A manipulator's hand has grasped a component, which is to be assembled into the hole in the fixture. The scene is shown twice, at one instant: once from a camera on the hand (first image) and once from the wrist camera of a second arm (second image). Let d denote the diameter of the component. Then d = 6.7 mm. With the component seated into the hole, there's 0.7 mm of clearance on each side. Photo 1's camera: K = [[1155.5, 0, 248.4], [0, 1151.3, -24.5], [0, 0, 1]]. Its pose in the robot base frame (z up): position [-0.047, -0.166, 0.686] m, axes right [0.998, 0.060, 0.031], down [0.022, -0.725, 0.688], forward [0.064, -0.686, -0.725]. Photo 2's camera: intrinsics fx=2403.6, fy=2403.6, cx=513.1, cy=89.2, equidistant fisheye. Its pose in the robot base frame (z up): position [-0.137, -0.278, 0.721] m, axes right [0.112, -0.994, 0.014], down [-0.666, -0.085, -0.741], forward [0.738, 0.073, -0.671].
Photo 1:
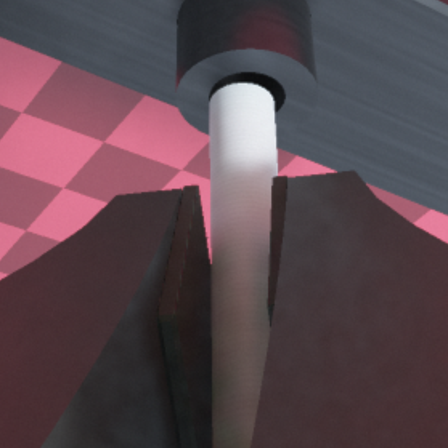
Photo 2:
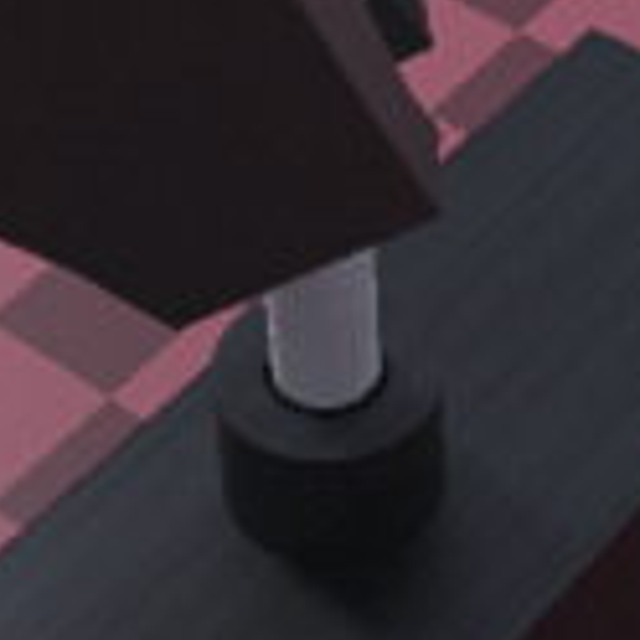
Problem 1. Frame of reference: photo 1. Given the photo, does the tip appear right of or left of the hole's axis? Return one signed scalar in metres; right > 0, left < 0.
-0.0006
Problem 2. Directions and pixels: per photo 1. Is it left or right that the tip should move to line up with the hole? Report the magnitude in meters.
0.0006 m right
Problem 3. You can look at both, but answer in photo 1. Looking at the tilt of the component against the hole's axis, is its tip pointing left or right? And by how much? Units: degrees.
0°
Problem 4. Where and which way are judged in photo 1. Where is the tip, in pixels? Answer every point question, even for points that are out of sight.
(241,104)
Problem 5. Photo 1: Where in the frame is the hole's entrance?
(247,97)
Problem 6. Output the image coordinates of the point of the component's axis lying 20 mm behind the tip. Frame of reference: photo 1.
(247,272)
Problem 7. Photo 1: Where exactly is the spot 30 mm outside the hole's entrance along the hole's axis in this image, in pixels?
(257,365)
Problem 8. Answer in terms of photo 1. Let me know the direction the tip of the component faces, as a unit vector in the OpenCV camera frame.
[-0.03, -0.69, 0.73]
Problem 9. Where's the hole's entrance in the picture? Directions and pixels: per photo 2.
(326,368)
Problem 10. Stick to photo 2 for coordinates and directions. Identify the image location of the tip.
(325,366)
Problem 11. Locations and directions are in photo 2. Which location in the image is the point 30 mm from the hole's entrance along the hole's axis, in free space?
(304,3)
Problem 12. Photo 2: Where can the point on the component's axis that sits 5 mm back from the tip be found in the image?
(322,313)
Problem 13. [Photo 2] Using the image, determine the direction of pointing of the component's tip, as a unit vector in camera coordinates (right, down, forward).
[-0.01, 0.74, 0.67]
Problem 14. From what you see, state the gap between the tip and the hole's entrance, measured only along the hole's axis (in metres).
0.0009
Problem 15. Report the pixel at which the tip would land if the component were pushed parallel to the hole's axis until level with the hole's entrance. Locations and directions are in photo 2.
(326,376)
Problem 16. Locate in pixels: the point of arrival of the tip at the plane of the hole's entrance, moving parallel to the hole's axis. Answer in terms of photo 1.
(241,97)
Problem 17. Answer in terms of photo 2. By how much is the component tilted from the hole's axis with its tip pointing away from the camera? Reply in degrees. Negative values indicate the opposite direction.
0
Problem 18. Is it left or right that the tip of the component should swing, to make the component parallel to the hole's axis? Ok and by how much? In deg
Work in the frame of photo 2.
0°
